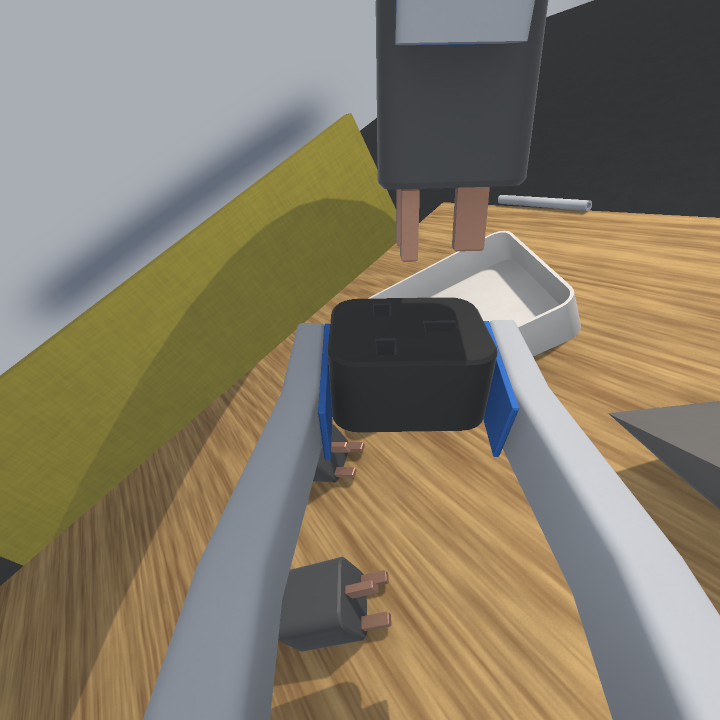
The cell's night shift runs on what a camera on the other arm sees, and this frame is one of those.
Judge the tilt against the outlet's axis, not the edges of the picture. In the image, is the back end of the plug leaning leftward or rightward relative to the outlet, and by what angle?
Leftward, 3°
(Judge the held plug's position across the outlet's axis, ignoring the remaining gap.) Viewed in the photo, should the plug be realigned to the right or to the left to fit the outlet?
Left
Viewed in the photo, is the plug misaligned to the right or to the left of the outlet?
Right
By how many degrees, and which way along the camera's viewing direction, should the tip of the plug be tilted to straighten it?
10° away from the camera
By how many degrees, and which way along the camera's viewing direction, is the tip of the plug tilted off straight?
10° toward the camera
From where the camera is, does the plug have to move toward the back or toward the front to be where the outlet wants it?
front
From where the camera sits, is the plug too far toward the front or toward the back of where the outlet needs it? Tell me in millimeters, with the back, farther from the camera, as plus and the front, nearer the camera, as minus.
+4.3 mm
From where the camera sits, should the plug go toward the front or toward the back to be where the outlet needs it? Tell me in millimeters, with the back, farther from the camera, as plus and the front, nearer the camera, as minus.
-4.3 mm
